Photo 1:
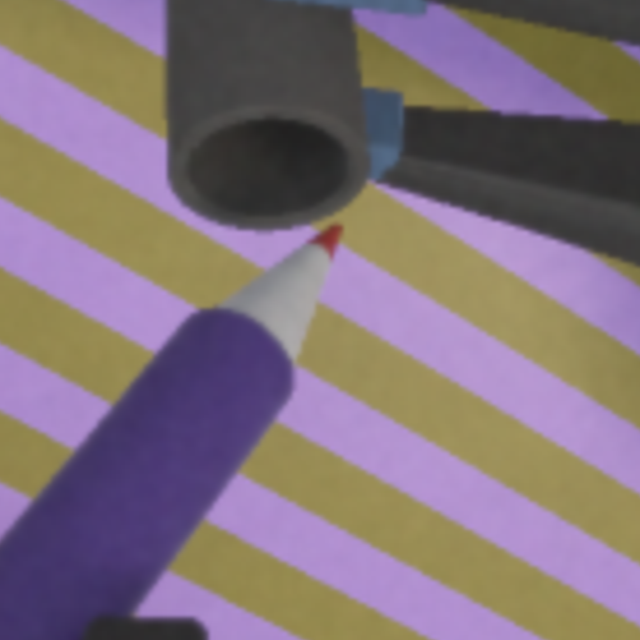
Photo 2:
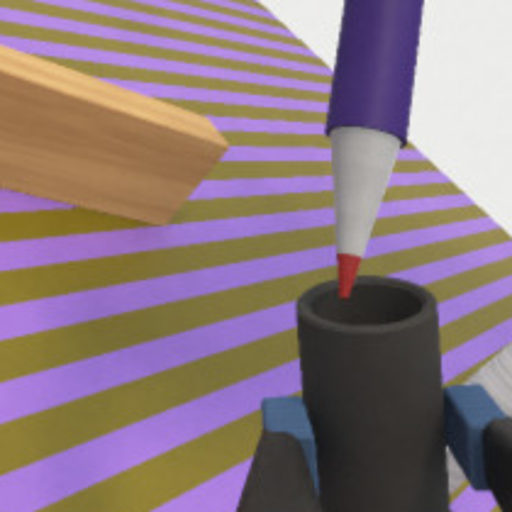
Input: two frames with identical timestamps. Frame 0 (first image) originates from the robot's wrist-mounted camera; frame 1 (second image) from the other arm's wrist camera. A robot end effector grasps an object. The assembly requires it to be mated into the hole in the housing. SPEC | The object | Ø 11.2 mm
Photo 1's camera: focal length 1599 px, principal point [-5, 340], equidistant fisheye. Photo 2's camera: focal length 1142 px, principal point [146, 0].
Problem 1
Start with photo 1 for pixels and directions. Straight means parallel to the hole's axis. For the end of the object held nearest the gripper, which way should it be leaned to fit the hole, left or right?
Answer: right
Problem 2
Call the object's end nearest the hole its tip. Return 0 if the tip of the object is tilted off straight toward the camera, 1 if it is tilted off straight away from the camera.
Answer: 1
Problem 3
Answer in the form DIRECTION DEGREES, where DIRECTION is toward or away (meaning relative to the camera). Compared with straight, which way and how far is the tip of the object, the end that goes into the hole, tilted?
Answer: away 21
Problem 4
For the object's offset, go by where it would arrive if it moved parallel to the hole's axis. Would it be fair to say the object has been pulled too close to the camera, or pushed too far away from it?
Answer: pushed
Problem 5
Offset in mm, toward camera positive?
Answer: -4 mm
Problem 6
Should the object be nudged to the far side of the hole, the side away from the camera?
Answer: No
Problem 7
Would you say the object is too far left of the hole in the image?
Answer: No
